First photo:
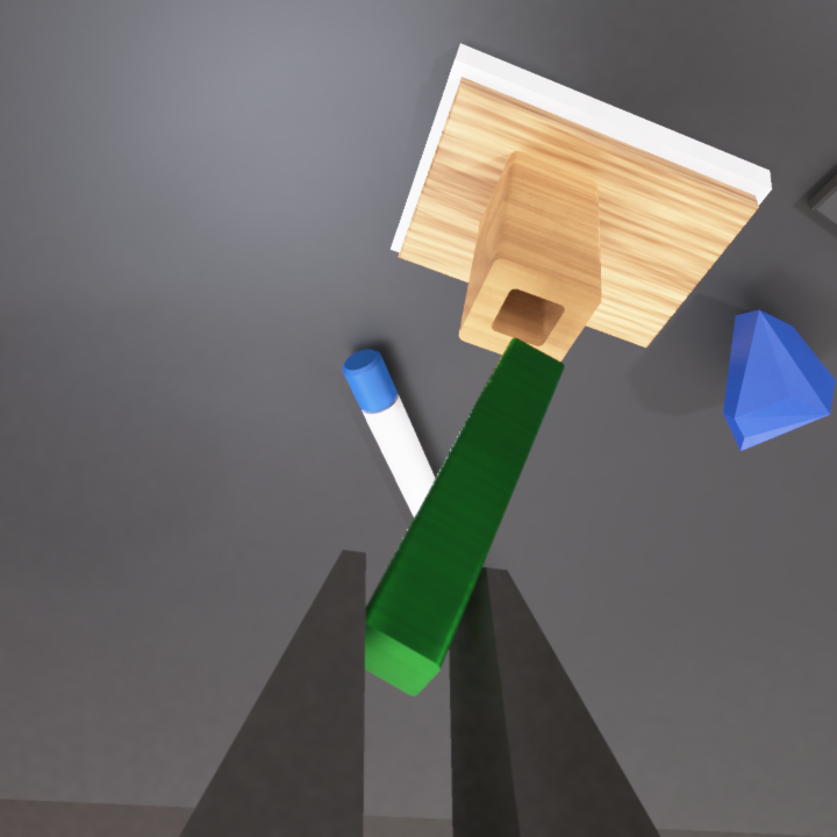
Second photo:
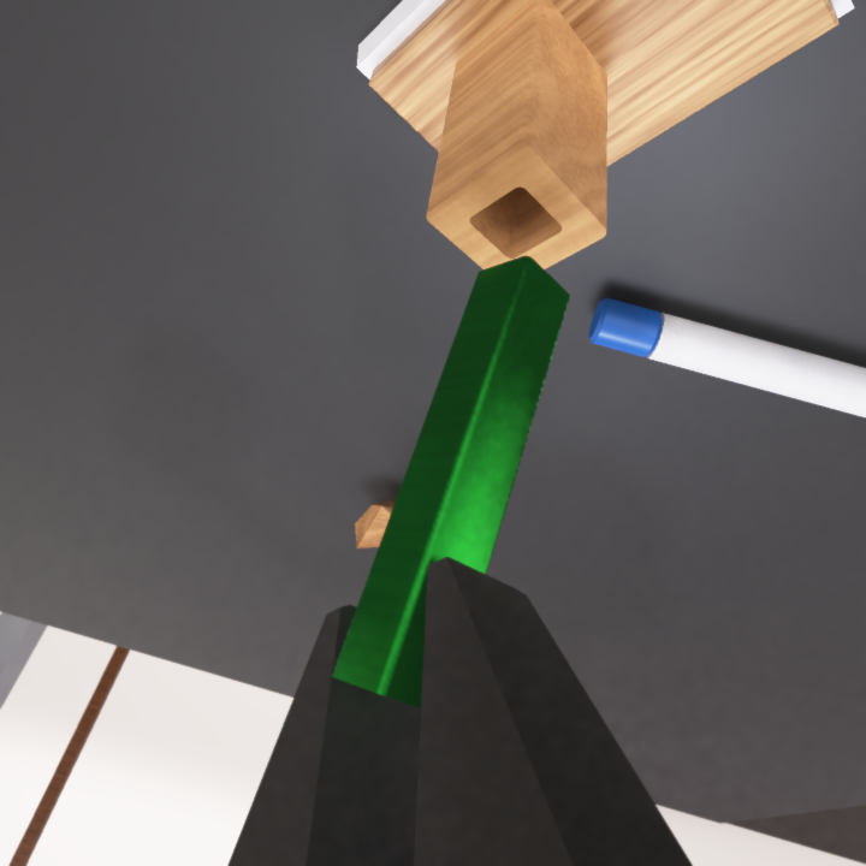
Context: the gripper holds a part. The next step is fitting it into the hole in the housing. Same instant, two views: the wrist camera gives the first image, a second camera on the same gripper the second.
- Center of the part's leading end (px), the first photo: (527, 370)
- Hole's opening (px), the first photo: (527, 318)
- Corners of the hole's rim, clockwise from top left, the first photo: (511, 286), (567, 307), (541, 347), (489, 329)
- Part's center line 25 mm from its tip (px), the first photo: (477, 474)
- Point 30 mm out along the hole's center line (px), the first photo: (515, 451)
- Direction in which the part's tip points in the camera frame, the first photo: [0.38, -0.62, 0.69]
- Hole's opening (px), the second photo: (515, 224)
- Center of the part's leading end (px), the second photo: (523, 284)
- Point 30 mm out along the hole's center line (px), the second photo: (498, 398)
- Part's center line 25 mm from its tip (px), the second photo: (468, 450)
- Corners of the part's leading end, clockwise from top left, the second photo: (475, 272), (528, 254), (573, 297), (519, 311)
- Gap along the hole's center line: 11.2 mm
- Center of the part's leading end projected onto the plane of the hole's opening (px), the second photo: (528, 226)
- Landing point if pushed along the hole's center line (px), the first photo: (530, 326)
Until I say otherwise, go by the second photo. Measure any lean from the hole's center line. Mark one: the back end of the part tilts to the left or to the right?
left
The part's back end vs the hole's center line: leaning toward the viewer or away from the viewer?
Away
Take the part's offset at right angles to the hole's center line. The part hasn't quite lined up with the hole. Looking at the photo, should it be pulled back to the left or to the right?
It should be pulled back to the left.
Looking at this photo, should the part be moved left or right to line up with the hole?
It should be moved left.
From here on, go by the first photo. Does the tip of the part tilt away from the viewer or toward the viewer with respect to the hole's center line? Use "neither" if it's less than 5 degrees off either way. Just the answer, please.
Away
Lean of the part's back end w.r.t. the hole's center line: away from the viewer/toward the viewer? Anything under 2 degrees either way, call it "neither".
Toward
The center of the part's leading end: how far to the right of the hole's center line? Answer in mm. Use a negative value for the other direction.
+0.7
